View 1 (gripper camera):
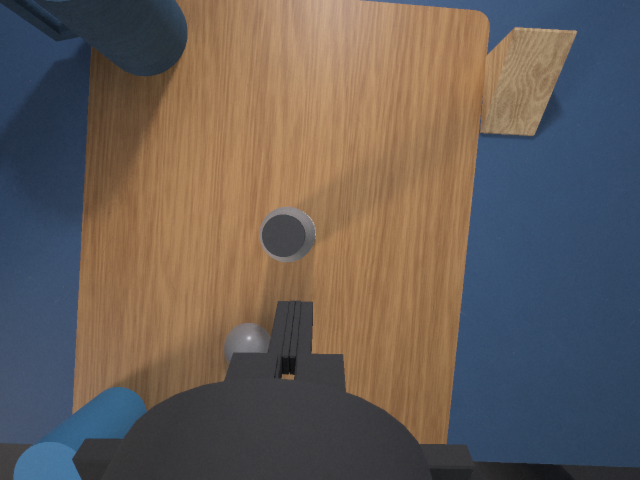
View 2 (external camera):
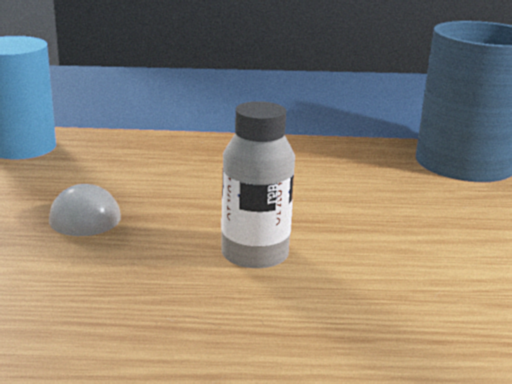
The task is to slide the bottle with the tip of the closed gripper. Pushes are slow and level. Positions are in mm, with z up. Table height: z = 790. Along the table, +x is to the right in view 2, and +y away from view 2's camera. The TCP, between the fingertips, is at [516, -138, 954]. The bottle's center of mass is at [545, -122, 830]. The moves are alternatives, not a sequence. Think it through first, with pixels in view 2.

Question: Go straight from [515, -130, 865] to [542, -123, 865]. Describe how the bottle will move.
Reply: Center of mass: [257, 191]
Path: [205, 137] to [256, 135]
The push is 75 mm up, and the edge of the base is 20 mm past the center of mass.
Tipping takes table friction over about 0.3, and most tables have more.
Answer: It starts to tip over.

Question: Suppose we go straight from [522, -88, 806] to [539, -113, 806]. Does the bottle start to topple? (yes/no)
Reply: Center of mass: [257, 191]
Path: [221, 200] to [246, 219]
The push is 16 mm up, and the edge of the base is 20 mm past the center of mass.
Tipping takes table friction over about 1.2, and most tables have less.
Answer: no
